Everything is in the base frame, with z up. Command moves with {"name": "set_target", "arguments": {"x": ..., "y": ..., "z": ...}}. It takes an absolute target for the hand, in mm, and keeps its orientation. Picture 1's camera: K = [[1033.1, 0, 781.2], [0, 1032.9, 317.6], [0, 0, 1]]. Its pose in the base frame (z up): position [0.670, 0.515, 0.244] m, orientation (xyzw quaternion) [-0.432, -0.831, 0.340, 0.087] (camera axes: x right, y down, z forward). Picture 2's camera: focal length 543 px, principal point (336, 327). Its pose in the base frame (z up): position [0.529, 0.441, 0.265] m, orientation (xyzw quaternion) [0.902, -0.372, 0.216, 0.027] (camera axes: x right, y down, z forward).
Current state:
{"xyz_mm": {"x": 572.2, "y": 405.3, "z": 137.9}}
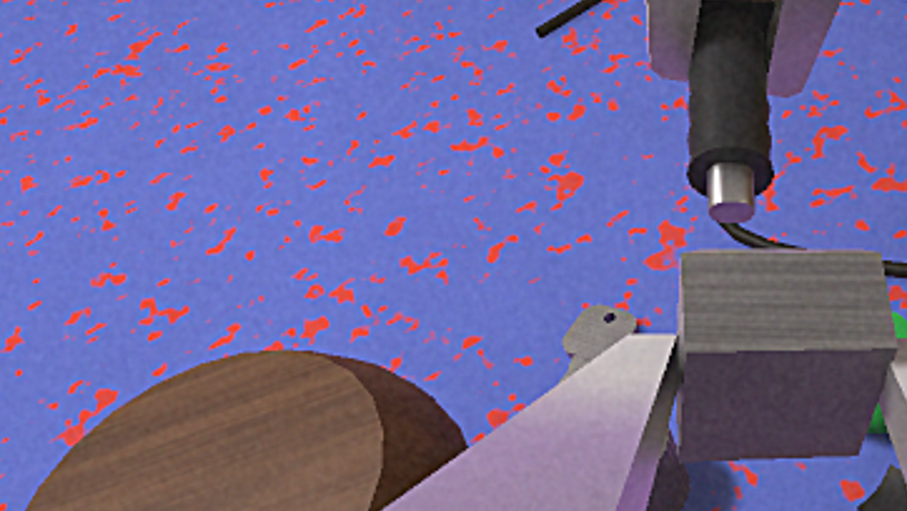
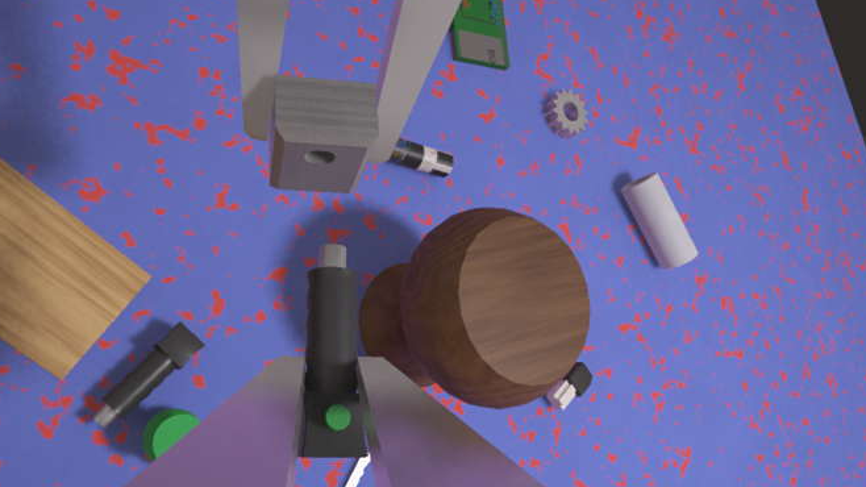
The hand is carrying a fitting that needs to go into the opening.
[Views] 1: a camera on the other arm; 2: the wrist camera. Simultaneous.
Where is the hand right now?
{"x": 572.2, "y": 405.3, "z": 137.9}
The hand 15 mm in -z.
{"name": "set_target", "arguments": {"x": 572.2, "y": 405.3, "z": 122.9}}
